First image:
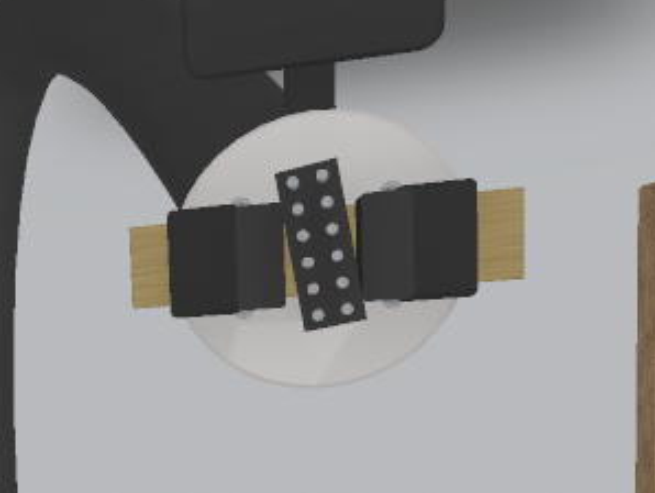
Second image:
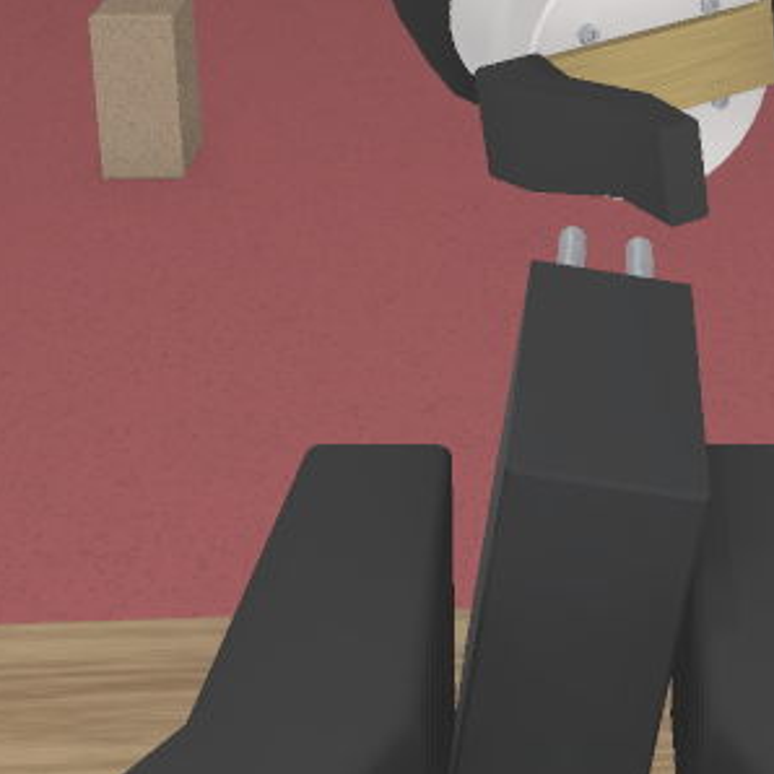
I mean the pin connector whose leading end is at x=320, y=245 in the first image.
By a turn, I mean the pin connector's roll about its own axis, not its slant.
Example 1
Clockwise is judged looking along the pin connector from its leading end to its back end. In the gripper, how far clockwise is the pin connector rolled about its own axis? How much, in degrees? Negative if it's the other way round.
-9

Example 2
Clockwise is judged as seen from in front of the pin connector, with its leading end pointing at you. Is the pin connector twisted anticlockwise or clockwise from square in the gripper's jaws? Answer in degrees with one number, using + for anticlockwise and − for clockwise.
+9

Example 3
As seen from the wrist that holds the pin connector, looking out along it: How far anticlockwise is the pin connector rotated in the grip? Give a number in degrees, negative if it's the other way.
-9
